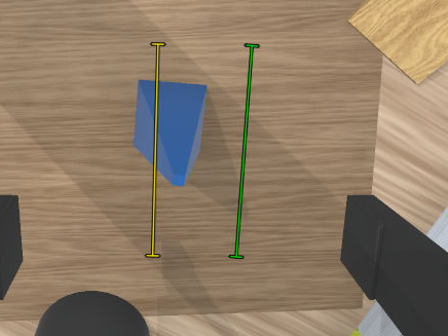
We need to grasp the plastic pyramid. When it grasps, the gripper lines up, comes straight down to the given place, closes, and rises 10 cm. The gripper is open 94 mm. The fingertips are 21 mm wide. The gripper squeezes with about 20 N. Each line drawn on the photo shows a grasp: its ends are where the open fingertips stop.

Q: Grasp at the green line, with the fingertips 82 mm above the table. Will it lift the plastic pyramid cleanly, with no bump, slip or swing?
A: No.
